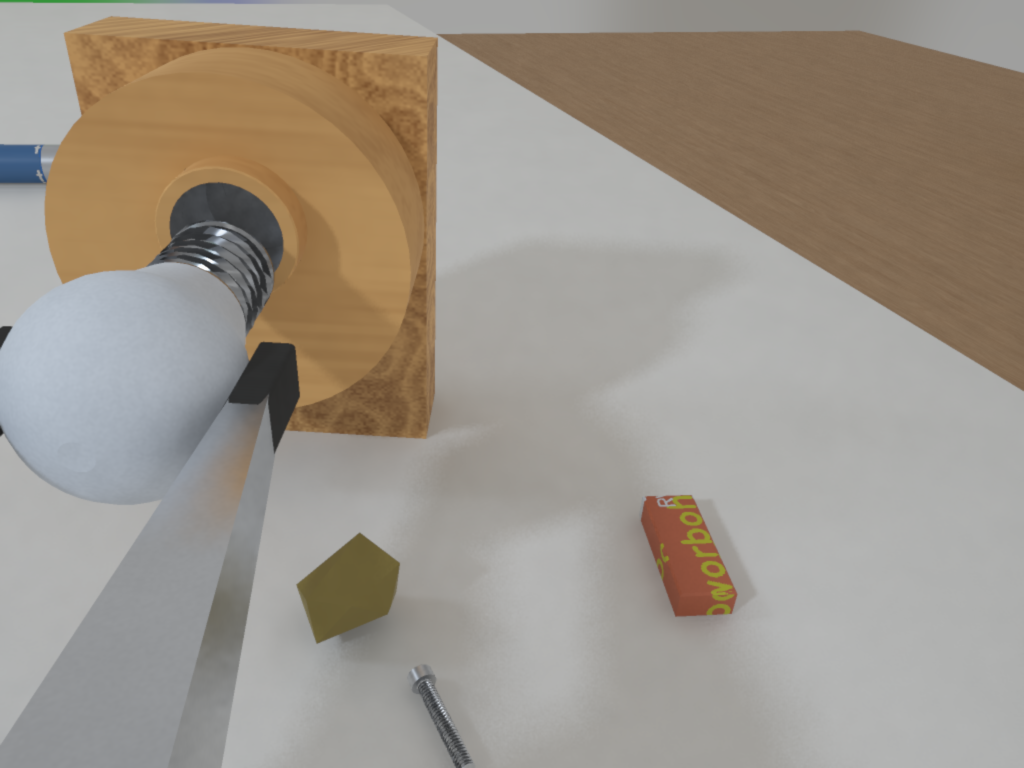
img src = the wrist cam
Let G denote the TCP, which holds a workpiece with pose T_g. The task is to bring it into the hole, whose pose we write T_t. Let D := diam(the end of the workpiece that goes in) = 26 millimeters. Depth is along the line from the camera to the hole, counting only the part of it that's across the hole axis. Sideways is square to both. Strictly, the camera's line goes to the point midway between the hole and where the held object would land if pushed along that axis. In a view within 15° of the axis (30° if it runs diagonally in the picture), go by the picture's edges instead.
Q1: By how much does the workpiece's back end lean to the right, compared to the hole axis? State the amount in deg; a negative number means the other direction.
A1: 0.0

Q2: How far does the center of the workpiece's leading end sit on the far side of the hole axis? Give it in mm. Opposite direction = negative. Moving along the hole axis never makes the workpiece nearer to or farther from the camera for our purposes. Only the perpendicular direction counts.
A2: +5

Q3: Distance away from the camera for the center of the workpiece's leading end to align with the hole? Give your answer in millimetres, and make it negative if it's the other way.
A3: -5

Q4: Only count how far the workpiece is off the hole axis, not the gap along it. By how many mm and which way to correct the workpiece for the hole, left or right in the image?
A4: 4 mm left

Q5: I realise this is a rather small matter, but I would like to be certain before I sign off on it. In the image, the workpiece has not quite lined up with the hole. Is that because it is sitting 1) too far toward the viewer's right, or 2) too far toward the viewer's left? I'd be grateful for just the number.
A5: 1

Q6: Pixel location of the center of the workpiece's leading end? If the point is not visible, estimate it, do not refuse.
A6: (223, 268)

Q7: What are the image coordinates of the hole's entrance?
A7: (226, 237)

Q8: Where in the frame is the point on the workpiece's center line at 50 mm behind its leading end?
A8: (139, 376)

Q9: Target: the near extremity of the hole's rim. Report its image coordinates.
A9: (258, 197)

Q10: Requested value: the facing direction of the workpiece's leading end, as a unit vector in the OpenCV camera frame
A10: [0.02, -0.53, 0.85]

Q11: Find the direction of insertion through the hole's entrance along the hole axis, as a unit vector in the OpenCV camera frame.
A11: [0.02, -0.53, 0.85]

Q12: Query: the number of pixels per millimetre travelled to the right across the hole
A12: 4.4

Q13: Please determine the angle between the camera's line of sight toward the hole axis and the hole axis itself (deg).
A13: 29.6 degrees

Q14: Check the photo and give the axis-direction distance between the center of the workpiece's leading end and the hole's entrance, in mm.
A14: 5 mm

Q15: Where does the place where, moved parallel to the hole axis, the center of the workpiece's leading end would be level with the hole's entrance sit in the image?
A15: (229, 260)

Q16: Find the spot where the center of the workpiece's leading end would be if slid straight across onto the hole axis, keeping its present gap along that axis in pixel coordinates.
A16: (220, 245)
